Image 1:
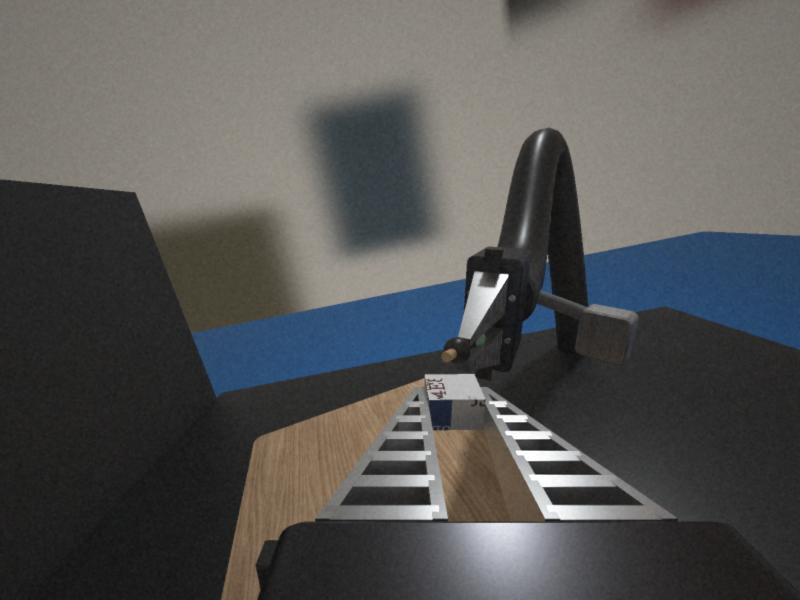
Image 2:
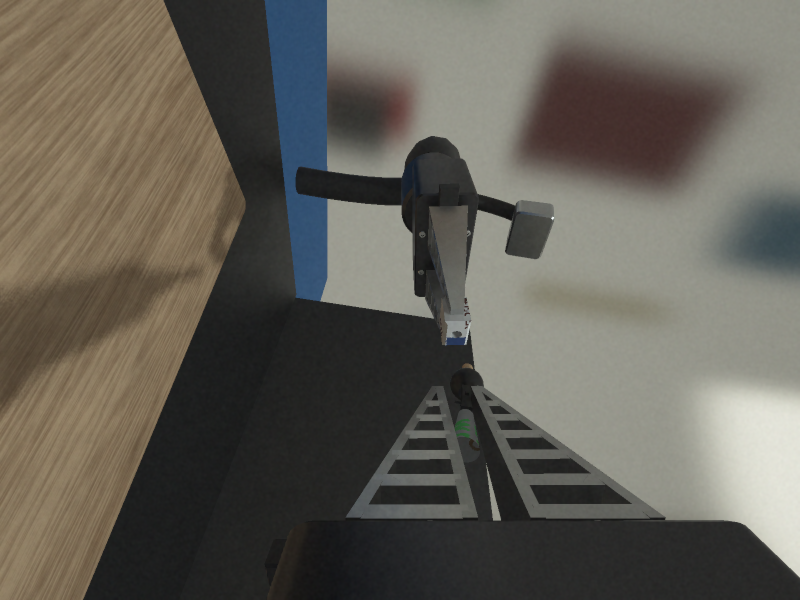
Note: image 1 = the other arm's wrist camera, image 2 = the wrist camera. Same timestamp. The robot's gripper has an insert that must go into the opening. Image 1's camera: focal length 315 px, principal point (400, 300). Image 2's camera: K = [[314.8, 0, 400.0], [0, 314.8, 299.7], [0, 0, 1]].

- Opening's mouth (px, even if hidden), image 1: (449, 386)
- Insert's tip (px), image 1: (446, 357)
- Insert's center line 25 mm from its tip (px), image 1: (461, 347)
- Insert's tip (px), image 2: (467, 368)
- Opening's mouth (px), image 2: (456, 334)
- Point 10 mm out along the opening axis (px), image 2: (458, 349)
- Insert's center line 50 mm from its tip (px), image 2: (465, 433)
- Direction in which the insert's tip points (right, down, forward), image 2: [0.21, -0.26, 0.94]
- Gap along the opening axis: 22.6 mm
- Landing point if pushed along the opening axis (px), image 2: (461, 332)
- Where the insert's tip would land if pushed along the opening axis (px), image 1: (453, 381)

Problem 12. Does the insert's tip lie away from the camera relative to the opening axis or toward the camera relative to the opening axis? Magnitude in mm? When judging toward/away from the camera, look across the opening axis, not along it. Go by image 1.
Toward, 1.9 mm

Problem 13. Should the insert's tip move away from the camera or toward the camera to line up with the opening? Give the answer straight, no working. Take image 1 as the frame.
Away

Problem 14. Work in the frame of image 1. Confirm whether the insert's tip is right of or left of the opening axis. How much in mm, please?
Right, 2.6 mm

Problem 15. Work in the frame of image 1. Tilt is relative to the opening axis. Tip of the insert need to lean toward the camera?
No

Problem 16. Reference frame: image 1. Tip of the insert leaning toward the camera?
Yes

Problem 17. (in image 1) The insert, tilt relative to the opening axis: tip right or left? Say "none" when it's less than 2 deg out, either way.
Left

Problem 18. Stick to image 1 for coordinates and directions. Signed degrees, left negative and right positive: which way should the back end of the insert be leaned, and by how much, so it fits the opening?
-25°

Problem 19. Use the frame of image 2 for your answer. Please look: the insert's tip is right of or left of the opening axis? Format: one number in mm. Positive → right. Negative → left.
+2.9

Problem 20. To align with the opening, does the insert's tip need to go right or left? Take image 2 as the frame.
Left
